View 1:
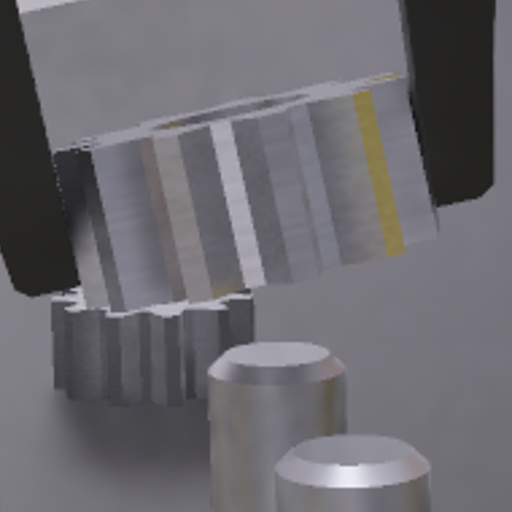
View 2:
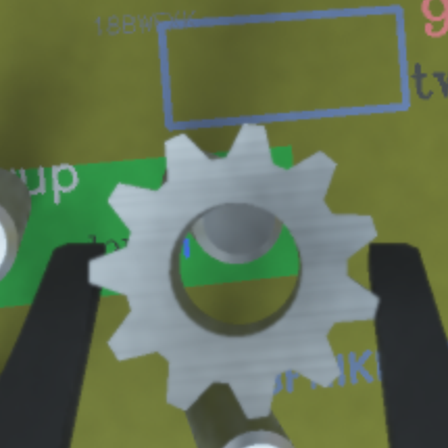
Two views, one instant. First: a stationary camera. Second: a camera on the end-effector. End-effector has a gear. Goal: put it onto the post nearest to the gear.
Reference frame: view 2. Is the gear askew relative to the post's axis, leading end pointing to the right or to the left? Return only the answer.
right
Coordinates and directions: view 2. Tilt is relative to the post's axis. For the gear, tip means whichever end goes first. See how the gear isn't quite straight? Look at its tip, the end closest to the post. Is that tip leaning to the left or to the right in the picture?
Right
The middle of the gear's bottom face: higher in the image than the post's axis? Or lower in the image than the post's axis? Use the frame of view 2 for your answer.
lower
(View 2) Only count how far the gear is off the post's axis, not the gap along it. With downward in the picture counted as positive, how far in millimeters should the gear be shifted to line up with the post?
-4.7 mm
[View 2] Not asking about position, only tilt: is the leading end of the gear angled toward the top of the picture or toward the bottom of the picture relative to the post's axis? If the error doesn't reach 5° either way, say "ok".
down
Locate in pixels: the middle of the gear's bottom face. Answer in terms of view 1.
(263, 269)
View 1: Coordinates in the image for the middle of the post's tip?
(276, 353)
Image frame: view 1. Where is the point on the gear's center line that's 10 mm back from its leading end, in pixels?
(240, 162)
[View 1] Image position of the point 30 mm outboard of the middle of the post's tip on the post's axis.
(267, 34)
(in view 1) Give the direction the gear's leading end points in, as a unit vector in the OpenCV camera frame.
[0.22, 0.98, 0.05]
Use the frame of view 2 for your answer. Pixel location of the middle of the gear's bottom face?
(239, 263)
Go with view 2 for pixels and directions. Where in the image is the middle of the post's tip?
(239, 218)
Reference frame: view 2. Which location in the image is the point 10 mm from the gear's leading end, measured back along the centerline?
(236, 267)
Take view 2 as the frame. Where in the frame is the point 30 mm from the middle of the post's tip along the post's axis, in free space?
(280, 249)
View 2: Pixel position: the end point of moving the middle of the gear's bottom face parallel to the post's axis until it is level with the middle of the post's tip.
(229, 253)
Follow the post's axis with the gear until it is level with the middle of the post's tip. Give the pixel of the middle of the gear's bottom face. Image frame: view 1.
(266, 366)
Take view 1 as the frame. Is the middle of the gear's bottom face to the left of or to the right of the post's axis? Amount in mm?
0.9 mm left
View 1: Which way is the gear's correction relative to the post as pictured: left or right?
Right
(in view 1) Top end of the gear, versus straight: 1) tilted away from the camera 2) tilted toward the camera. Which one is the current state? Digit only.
1
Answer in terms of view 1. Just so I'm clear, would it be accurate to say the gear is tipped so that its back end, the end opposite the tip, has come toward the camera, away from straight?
No
